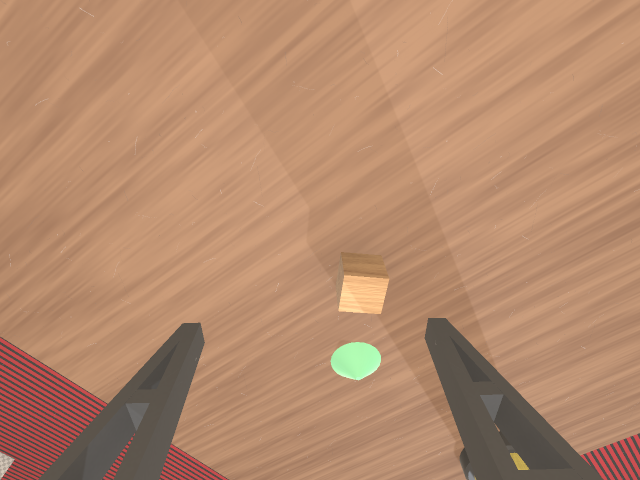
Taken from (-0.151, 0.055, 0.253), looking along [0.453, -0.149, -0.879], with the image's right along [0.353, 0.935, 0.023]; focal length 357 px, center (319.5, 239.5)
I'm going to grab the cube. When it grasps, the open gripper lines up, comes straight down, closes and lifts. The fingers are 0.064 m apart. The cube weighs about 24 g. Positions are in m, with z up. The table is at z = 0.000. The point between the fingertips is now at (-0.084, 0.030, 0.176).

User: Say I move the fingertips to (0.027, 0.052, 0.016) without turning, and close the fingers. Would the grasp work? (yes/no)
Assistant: no

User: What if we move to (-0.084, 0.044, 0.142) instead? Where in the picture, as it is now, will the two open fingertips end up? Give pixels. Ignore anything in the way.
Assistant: (261, 257) and (438, 254)

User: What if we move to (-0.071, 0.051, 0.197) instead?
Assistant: (284, 407) and (548, 401)

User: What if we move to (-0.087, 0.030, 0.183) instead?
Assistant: (189, 344) and (431, 339)

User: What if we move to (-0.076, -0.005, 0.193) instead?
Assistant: (84, 436) and (324, 430)

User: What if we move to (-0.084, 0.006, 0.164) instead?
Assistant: (146, 327) and (343, 324)

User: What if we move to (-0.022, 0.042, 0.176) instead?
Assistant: (319, 444) and (496, 440)

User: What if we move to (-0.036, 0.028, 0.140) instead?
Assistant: (275, 354) and (423, 350)
